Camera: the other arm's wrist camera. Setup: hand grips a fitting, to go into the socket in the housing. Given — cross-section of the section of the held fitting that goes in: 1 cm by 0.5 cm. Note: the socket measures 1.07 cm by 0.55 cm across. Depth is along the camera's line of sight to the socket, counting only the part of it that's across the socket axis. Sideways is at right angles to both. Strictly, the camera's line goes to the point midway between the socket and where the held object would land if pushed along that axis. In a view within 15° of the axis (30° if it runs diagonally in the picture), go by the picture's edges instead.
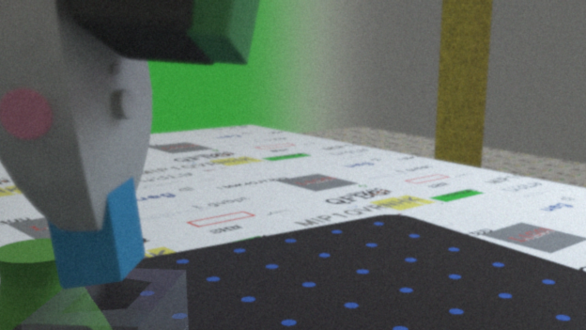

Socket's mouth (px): [111, 293]
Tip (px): [108, 269]
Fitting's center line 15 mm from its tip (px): [81, 115]
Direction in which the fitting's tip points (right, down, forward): [0.05, 0.95, 0.31]
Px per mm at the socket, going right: 10.9
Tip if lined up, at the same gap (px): [109, 269]
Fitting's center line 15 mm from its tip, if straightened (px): [96, 114]
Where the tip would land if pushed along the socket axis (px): [110, 293]
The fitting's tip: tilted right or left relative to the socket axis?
Right
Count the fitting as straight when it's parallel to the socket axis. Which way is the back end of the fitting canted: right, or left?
It's canted left.
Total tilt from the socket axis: 5 deg
